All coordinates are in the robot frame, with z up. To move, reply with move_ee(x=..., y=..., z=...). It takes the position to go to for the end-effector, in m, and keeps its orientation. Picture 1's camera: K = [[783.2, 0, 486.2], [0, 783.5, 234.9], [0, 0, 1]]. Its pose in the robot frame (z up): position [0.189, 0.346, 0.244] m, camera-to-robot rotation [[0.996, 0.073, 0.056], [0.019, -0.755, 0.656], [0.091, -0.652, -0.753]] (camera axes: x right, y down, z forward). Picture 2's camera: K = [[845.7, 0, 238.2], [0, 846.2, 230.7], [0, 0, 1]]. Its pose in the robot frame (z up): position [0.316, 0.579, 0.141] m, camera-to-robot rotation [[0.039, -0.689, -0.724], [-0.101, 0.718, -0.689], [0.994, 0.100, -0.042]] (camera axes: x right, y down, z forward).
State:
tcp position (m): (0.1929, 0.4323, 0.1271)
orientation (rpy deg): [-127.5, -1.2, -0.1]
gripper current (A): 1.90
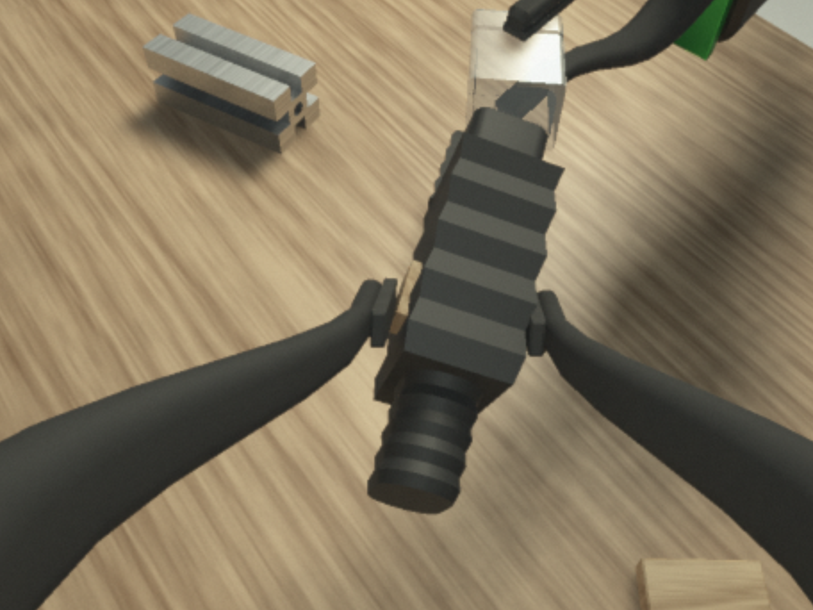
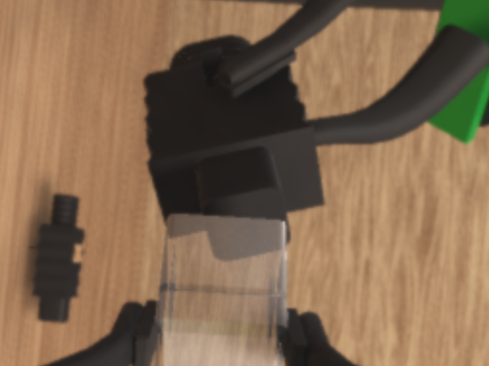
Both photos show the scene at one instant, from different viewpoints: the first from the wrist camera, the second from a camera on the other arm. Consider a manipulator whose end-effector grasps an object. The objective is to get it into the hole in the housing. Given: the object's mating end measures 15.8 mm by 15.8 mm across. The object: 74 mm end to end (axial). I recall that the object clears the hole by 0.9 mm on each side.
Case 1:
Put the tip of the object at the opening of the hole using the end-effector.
move_ee(x=0.1952, y=0.4428, z=0.1238)
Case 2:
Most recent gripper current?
1.90 A
